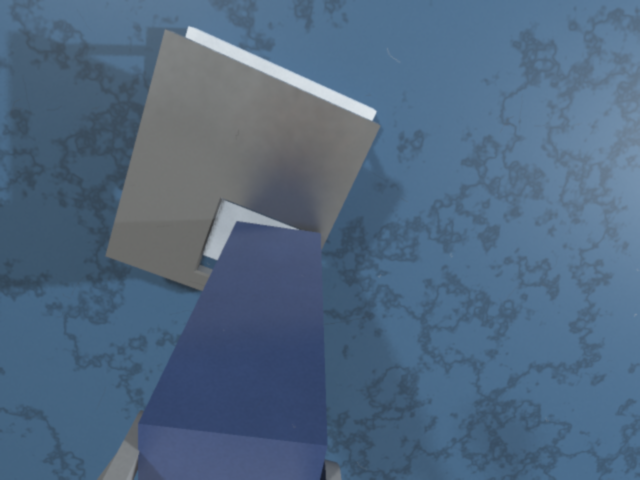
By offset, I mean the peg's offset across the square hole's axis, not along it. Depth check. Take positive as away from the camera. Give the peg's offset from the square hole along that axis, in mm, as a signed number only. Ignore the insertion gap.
+1.5

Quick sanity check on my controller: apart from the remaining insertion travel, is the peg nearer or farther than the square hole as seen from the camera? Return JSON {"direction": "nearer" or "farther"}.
{"direction": "farther"}

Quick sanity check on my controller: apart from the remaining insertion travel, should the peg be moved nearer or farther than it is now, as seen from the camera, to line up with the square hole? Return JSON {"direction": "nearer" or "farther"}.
{"direction": "nearer"}

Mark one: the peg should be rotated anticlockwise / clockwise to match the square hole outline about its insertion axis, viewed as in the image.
clockwise

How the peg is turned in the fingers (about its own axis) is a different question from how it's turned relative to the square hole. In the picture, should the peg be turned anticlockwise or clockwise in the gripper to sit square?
clockwise

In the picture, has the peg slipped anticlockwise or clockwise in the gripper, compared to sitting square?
anticlockwise

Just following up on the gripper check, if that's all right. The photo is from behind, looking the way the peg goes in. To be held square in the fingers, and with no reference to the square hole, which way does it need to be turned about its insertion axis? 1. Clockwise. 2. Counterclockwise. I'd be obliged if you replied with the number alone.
1

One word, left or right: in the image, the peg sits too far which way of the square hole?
right
